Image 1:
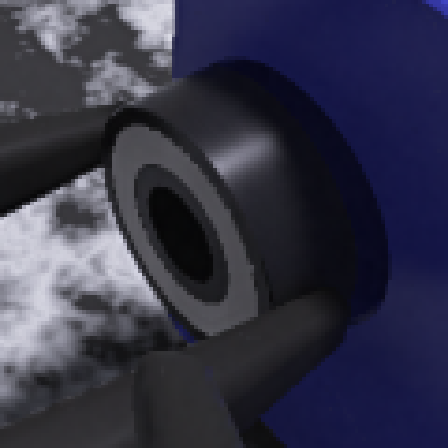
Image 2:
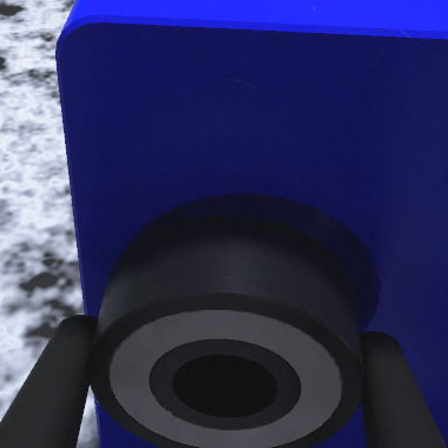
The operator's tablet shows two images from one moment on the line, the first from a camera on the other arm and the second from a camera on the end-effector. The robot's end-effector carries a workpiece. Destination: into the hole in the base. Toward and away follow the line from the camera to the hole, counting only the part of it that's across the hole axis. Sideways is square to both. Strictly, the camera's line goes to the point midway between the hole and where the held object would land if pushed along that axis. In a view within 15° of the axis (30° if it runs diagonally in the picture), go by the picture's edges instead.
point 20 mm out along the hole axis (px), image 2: (243,410)
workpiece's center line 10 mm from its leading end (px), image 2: (226,362)
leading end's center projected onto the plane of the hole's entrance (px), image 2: (230,298)
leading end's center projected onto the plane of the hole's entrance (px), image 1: (270,186)
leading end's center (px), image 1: (260,191)
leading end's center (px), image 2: (230,306)
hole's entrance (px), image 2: (247,293)

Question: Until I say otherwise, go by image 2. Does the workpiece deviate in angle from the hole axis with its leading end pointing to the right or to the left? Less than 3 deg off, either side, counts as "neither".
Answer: neither
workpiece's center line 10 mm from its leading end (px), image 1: (203,222)

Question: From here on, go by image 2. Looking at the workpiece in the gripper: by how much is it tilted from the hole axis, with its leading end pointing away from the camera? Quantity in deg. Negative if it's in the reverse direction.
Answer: -1

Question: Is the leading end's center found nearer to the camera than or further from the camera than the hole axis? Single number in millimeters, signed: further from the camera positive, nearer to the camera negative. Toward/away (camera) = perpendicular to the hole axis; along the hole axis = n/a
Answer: 1.1
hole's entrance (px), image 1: (282,191)
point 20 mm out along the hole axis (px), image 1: (166,252)
